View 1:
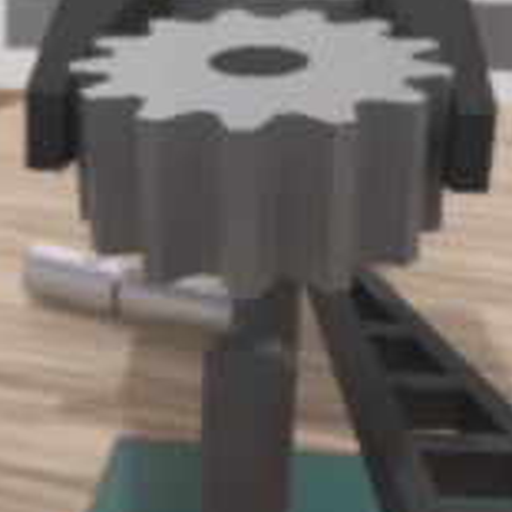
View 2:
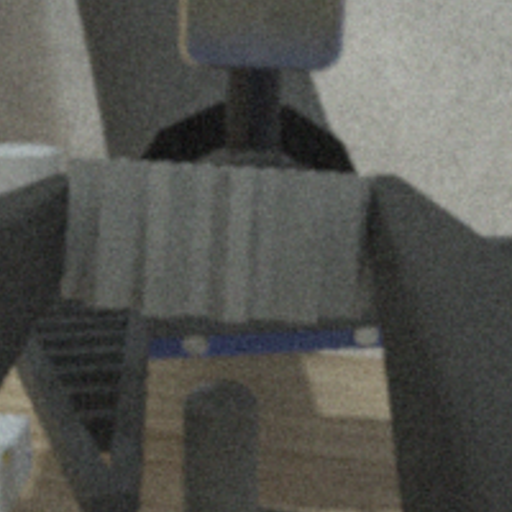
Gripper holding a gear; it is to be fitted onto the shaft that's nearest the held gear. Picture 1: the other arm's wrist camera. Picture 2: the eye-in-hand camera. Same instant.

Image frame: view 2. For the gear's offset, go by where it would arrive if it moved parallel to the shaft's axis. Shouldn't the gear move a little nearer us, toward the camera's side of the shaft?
No

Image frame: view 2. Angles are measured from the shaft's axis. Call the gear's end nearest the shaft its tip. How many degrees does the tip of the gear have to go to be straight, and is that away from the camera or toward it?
9°, away from the camera

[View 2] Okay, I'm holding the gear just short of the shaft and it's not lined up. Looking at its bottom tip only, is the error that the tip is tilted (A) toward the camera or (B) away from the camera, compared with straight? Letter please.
A

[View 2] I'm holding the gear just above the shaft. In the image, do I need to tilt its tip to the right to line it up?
Yes

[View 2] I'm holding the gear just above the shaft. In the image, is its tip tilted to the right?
No

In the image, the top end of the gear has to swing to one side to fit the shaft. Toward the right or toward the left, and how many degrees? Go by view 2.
Toward the left, 3°
